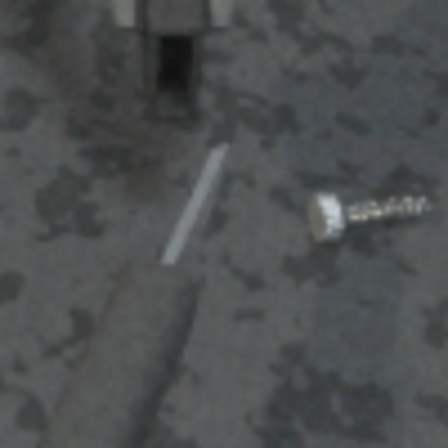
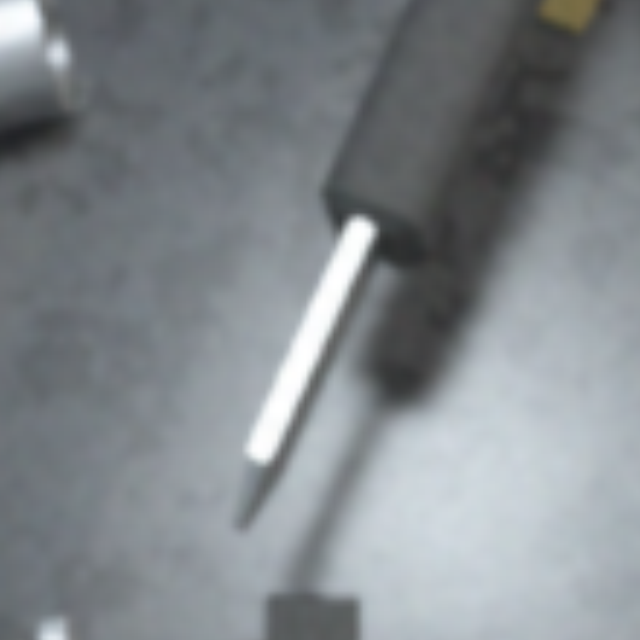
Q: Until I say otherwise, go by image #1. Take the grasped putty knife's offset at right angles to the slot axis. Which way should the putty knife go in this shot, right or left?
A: It should go left.
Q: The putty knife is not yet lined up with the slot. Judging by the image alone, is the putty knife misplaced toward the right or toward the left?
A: Toward the right
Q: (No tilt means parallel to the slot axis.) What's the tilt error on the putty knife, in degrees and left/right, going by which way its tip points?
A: 20.8° right
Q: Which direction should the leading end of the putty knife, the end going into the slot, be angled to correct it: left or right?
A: left
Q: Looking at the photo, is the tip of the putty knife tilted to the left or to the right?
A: To the right.
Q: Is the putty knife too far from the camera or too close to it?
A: Too far from the camera, by 11.8 mm.
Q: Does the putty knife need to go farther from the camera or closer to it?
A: Closer to the camera, by 11.8 mm.
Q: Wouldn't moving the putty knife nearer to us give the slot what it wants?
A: Yes
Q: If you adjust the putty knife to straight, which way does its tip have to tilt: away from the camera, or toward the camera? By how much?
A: Toward the camera, 6.8 degrees
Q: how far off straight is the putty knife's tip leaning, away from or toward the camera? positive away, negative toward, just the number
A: +6.8°
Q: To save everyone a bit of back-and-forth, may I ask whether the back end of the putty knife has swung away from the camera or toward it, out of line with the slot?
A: Toward
